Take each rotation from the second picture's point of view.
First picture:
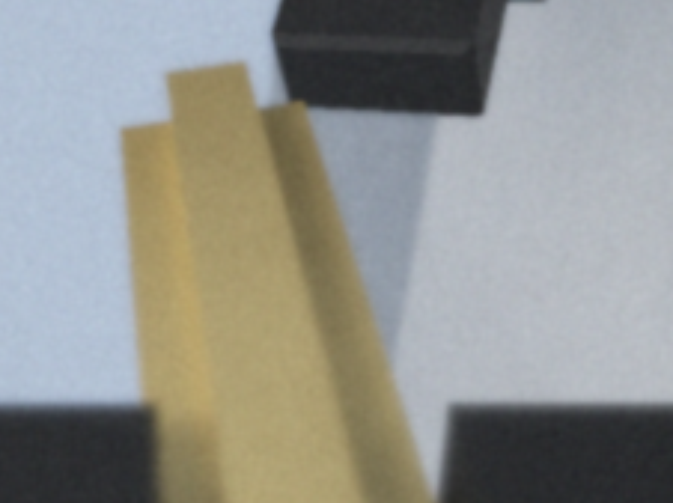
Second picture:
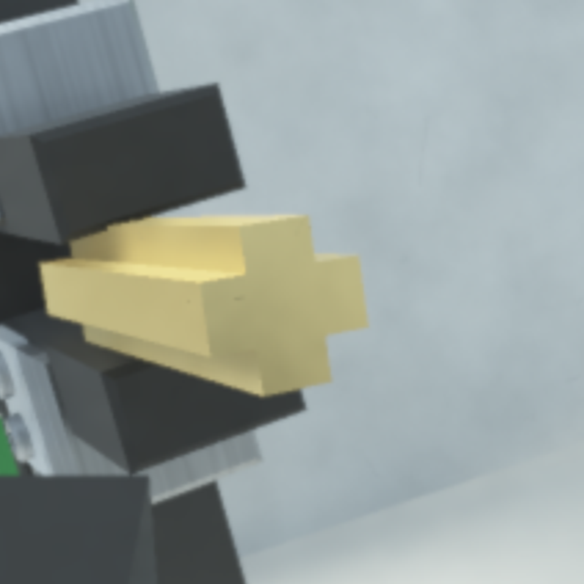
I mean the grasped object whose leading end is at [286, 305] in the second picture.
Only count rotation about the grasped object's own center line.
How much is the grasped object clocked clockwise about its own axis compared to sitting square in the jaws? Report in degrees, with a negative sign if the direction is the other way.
8
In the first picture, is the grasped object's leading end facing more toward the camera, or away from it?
away
